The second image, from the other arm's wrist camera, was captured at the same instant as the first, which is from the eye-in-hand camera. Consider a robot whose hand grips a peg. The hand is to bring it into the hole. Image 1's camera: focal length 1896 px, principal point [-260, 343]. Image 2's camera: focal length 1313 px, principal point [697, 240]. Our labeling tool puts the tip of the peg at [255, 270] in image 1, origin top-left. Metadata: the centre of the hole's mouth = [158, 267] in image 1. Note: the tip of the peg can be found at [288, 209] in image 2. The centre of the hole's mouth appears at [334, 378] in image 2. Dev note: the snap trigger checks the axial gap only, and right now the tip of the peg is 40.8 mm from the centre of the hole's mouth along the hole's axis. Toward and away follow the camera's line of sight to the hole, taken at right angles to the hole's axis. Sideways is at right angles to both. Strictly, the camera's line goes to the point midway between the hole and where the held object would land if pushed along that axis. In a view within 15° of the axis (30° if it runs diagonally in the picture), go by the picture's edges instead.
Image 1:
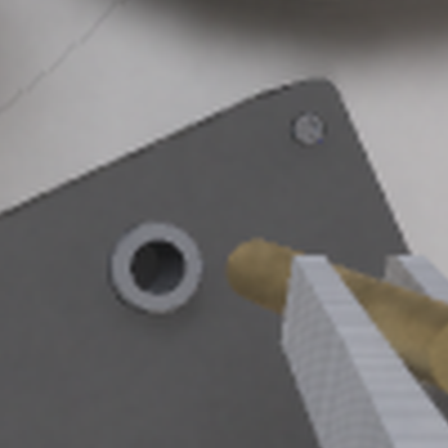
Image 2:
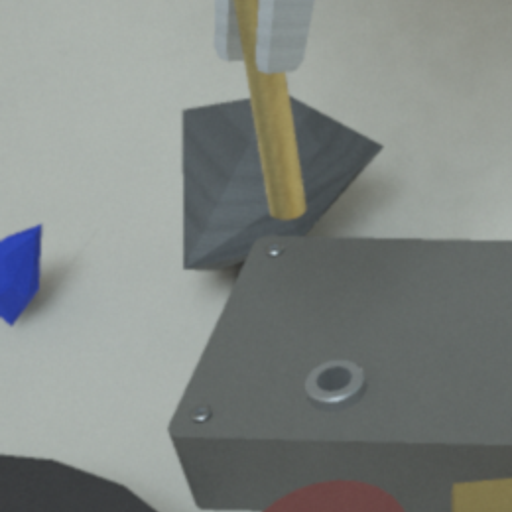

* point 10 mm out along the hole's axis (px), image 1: [177, 268]
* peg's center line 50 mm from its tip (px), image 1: [439, 343]
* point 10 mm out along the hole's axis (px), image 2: [324, 340]
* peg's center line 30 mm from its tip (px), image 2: [262, 51]
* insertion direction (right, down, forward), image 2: [0.00, 0.78, 0.63]
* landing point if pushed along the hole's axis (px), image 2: [330, 378]
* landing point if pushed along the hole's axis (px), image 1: [164, 264]
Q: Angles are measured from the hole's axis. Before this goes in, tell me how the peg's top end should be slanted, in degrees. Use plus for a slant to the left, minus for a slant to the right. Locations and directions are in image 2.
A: +3.9°
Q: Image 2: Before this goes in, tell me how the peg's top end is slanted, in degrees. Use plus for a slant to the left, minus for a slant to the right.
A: -3.9°
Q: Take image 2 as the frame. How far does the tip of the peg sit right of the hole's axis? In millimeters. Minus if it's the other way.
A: -1
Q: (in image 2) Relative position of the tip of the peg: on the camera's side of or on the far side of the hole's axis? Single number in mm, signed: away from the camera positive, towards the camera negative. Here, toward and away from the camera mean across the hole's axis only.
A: 0
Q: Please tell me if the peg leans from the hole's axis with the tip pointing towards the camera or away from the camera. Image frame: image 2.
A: towards
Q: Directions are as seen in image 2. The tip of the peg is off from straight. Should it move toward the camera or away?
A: away
